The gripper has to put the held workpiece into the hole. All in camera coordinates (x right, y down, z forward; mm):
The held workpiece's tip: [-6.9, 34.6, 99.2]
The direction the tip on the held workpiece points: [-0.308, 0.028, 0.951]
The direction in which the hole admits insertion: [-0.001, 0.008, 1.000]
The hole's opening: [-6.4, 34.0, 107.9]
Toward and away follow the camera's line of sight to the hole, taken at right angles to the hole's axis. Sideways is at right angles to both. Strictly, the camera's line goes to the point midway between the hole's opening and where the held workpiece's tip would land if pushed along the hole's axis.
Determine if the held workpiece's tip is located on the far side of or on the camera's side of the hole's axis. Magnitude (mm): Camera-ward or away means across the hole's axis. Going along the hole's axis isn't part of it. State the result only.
far side, 1 mm

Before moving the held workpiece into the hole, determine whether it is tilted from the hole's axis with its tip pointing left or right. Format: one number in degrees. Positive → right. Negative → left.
-17

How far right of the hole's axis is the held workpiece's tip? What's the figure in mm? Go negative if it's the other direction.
0

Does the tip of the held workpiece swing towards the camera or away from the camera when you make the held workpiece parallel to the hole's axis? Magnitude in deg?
towards, 5°
